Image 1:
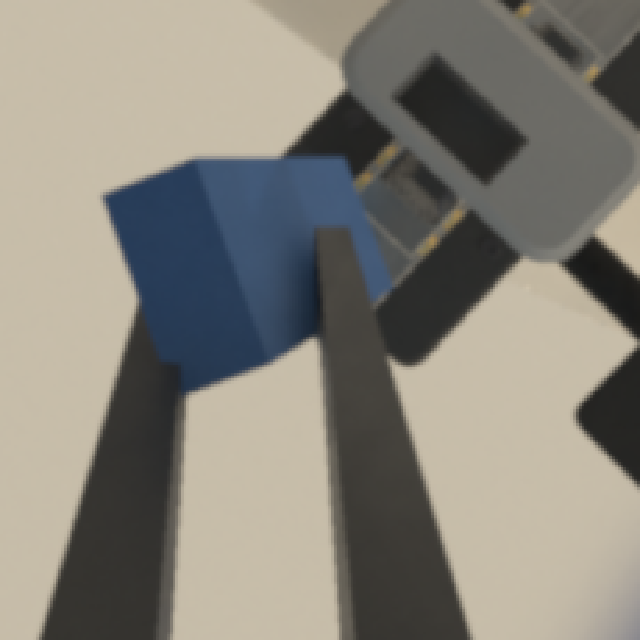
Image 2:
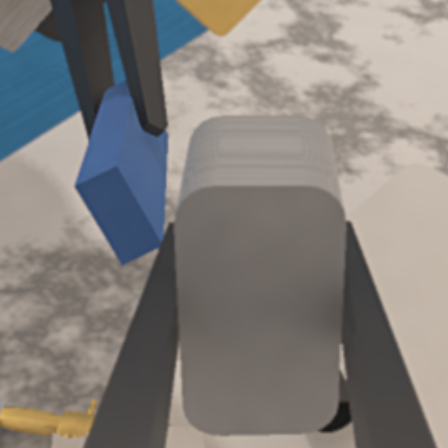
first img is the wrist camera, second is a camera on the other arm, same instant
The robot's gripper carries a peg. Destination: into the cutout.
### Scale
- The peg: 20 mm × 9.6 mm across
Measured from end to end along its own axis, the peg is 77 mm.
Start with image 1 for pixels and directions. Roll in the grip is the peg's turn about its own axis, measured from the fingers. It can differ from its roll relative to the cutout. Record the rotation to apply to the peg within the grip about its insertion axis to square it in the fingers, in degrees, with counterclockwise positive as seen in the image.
-21°
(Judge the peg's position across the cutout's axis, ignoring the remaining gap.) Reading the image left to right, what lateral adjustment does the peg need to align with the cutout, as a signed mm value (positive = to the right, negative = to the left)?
+18 mm
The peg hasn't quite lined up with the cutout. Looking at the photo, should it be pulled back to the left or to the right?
It should be pulled back to the right.
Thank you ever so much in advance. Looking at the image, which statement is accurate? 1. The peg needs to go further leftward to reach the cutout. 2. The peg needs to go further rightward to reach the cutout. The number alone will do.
2
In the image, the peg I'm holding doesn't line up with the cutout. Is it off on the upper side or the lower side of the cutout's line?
lower
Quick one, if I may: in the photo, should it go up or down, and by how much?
Up, 17 mm
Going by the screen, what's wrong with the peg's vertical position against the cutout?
It's low
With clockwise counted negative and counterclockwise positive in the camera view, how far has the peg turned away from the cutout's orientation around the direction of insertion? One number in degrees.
-25°
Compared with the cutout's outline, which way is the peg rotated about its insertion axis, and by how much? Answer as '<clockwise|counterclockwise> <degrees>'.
clockwise 25
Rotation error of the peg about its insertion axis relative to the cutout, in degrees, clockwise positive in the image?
+25
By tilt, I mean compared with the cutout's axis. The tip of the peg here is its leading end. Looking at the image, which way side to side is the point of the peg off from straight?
Right
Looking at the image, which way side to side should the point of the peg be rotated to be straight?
Left
